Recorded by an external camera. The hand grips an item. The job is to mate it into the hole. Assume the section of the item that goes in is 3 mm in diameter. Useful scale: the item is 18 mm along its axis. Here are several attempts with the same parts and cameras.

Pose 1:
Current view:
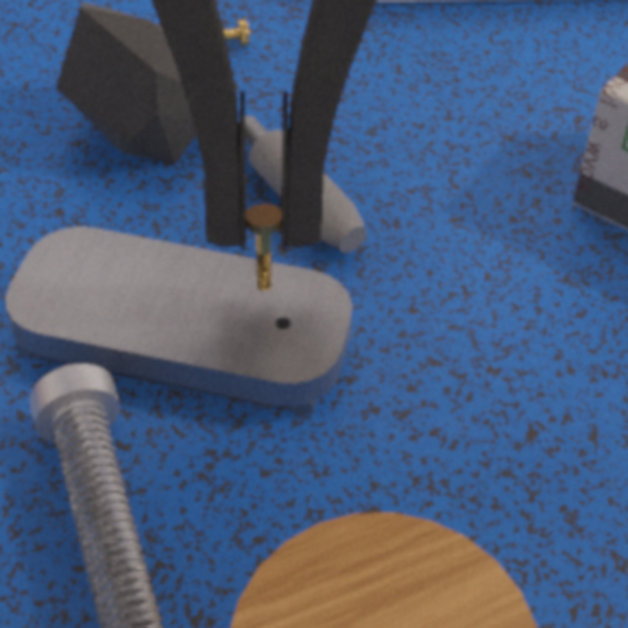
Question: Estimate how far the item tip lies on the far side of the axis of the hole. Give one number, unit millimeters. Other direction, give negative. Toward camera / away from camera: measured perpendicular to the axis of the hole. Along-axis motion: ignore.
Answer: 5.5
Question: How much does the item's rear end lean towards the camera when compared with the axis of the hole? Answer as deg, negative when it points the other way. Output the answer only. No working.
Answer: -7
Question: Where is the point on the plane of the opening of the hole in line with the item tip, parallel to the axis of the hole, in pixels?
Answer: [264, 302]

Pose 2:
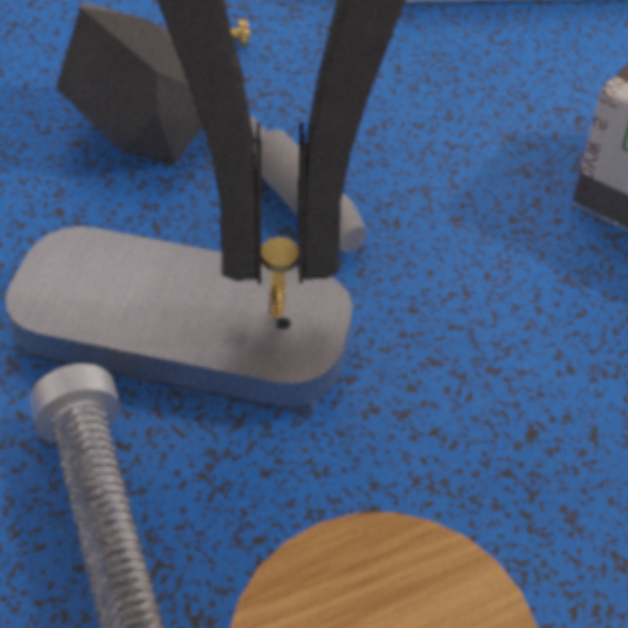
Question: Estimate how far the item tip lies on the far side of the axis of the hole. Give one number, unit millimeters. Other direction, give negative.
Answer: 1.6
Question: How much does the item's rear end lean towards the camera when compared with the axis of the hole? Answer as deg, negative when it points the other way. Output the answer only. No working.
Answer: 2
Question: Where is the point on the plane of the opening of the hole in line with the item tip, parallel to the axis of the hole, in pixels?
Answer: [276, 317]

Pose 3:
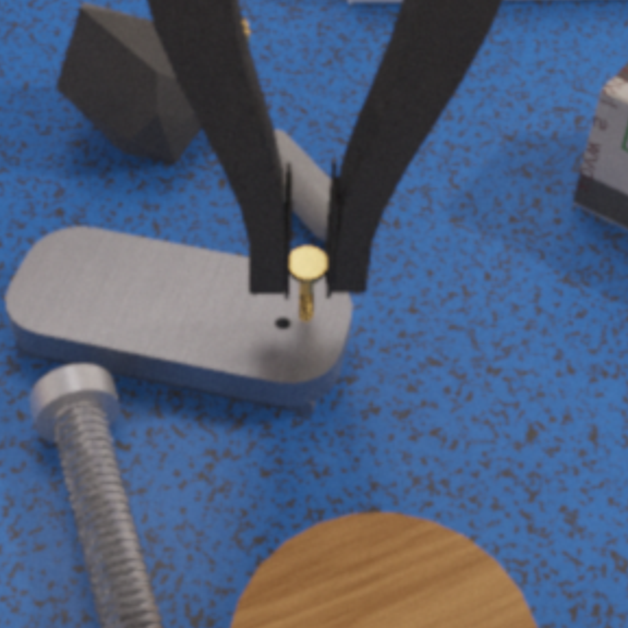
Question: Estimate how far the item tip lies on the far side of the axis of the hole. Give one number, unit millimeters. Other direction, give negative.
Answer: 0.6
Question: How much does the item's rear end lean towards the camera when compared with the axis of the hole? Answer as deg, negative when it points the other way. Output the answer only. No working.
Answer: 7
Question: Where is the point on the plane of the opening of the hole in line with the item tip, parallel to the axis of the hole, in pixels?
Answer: [305, 321]

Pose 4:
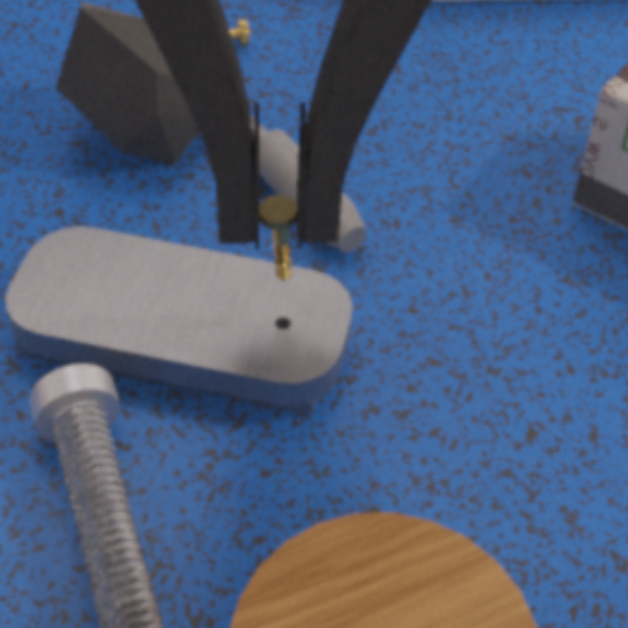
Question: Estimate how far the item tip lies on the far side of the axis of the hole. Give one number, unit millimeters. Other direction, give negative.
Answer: 2.1
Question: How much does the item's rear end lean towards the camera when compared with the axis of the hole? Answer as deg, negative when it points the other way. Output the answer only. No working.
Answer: 0
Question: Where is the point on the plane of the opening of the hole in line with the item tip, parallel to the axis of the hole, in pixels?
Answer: [283, 315]

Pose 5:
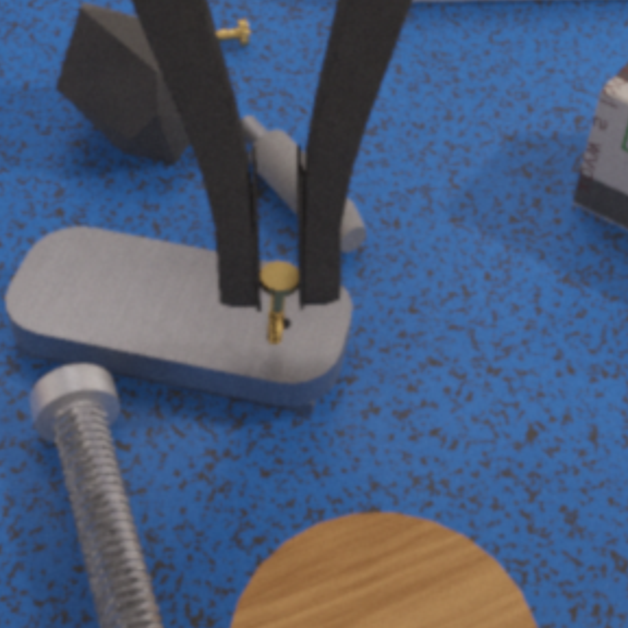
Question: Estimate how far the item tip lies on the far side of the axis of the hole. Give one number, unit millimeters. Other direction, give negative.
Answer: -7.1
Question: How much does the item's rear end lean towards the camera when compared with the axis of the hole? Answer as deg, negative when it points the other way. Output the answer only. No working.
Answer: 0
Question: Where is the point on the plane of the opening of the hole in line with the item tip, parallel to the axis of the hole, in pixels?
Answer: [274, 351]

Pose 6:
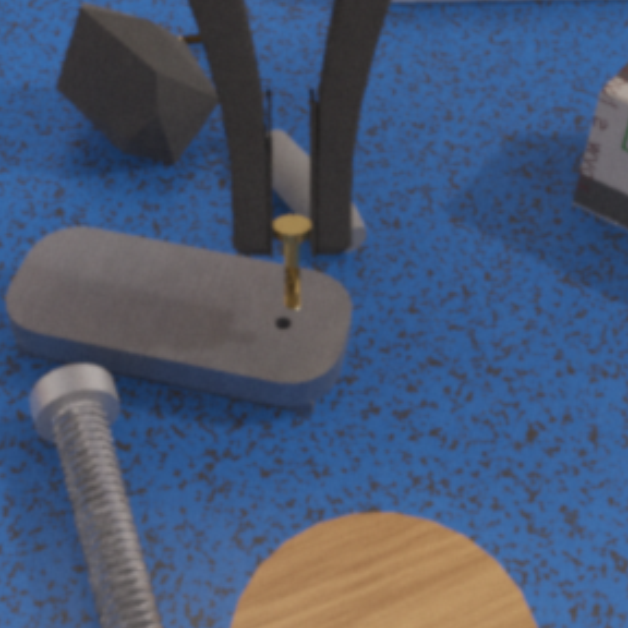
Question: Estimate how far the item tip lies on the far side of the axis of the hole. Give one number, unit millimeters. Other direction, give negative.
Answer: -2.3
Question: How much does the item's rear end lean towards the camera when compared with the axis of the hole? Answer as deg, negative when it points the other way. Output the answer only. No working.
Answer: -15
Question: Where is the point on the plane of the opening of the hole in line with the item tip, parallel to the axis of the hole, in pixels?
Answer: [291, 332]

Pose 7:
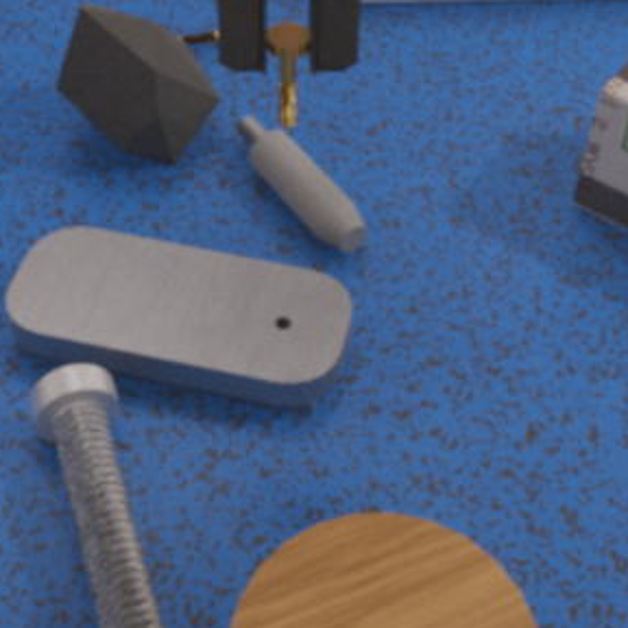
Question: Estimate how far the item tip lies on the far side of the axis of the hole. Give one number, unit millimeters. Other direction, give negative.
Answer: 0.0
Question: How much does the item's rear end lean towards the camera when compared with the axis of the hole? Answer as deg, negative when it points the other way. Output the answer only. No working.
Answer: 0
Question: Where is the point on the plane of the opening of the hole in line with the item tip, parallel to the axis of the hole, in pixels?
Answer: [283, 323]

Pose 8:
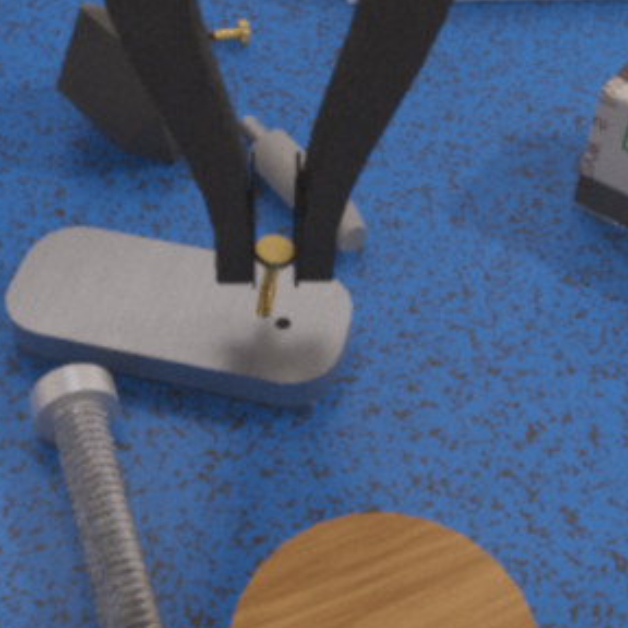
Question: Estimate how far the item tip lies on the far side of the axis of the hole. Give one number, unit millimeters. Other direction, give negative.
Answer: 0.2
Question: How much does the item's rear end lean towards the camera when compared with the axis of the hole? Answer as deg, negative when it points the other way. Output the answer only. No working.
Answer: 0
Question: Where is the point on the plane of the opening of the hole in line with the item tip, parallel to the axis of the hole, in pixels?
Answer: [263, 322]
